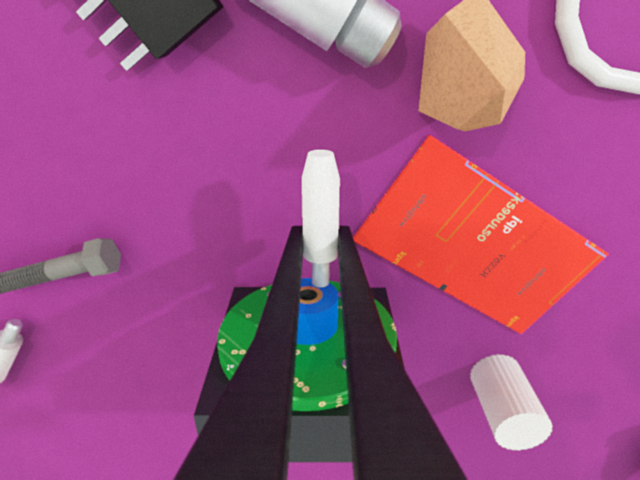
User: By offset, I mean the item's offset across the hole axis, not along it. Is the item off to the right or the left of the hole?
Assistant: It's off to the right.
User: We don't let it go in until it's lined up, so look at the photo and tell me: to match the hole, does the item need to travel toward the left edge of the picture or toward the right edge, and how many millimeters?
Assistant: Toward the left edge, 4.1 mm
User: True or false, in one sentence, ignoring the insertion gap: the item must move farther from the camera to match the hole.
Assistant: False, it must not move farther from the camera.
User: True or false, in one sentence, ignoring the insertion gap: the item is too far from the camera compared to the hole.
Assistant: True, it is too far from the camera.
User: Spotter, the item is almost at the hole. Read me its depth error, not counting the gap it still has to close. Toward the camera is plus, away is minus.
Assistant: -2.0 mm
